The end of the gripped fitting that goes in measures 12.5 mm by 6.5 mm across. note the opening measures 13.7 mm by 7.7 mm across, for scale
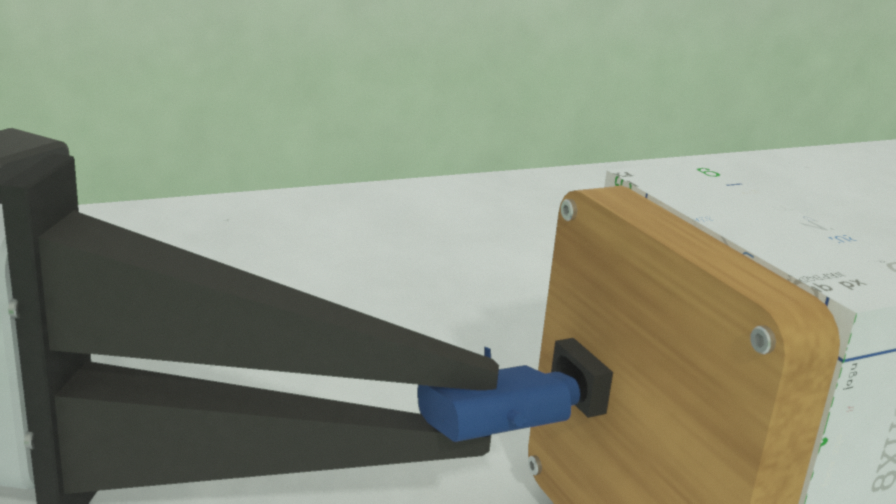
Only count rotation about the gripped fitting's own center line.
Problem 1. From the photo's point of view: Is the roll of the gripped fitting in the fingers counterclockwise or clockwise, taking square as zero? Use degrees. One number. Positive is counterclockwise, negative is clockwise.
17
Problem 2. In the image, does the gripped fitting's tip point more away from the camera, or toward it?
away
